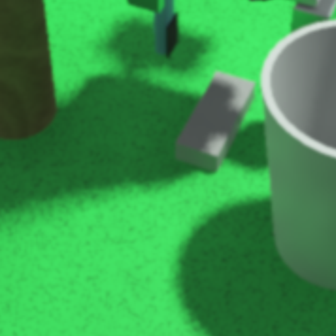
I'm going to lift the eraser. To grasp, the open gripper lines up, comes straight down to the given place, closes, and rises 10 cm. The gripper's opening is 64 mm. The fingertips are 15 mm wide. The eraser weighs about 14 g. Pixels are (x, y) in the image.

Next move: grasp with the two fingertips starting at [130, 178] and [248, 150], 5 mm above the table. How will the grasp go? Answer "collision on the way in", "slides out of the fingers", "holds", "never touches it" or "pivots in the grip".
slides out of the fingers
